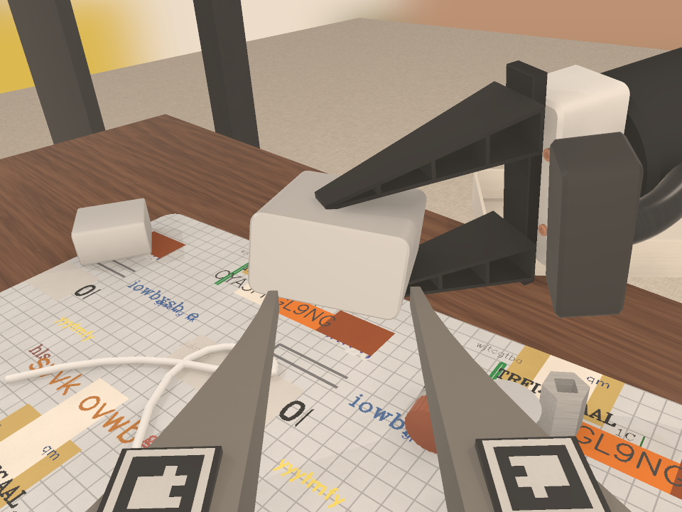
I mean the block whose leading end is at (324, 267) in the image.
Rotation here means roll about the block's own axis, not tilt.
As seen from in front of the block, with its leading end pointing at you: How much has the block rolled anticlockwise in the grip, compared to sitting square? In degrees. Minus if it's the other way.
-11

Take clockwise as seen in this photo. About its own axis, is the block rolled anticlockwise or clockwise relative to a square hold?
Clockwise

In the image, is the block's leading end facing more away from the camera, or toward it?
Toward

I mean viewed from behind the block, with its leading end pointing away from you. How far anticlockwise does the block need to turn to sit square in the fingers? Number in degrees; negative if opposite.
-11
